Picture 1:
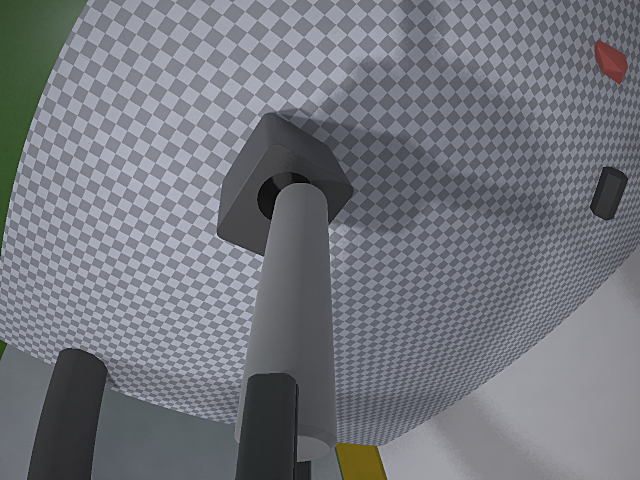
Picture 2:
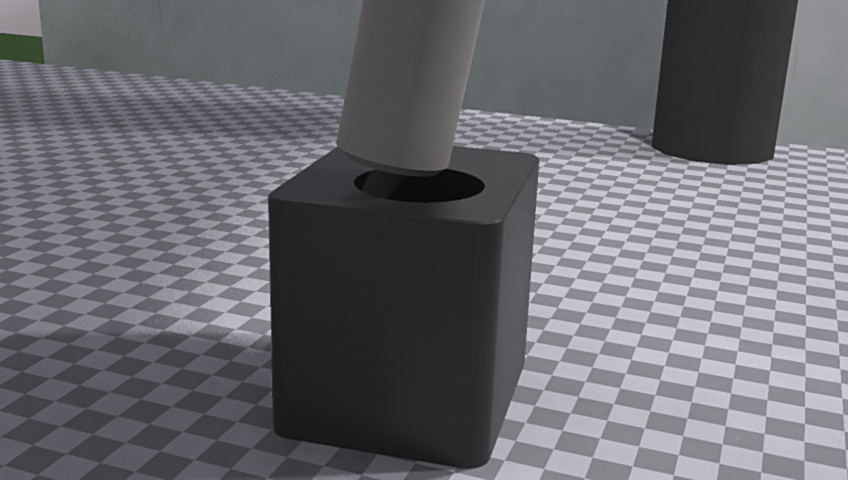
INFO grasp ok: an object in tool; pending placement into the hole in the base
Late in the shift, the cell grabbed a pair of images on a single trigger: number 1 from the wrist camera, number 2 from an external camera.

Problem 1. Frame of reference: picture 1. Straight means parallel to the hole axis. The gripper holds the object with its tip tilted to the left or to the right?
The tip is tilted to the right.

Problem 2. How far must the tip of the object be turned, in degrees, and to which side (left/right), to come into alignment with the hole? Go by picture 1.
10 degrees, left

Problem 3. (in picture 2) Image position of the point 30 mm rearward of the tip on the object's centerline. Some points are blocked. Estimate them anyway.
(417, 32)

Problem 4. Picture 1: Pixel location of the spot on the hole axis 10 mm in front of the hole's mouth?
(288, 208)

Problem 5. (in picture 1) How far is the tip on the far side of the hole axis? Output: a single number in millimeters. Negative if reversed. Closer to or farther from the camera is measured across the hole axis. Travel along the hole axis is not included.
+2.1

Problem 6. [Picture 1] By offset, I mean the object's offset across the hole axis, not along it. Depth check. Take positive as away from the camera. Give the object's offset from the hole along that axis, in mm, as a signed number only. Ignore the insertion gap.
+2.1

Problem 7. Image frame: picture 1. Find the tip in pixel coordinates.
(301, 204)

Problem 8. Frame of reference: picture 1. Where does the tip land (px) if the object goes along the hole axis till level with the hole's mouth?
(300, 199)

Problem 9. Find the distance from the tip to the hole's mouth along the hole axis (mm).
5.4 mm

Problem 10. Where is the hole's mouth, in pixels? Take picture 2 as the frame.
(419, 183)

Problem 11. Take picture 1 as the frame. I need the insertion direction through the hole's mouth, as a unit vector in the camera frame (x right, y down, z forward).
[-0.20, -0.60, 0.78]

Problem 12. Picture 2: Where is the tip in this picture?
(390, 162)

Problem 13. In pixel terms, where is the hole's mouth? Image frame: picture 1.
(286, 198)

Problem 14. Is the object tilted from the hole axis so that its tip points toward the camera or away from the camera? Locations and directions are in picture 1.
Away

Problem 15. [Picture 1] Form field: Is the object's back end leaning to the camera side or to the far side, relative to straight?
The back end leans 3° to the camera side.

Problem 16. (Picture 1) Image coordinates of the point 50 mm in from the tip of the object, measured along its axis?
(296, 267)

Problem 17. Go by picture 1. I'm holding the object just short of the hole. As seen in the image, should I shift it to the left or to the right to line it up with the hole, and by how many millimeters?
To the left, 6.7 mm

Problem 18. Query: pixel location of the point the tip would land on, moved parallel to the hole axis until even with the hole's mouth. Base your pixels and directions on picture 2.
(390, 184)

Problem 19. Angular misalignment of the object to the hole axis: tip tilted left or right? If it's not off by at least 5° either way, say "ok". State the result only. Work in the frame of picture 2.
Left

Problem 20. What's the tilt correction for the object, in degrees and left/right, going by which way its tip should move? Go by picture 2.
10° right
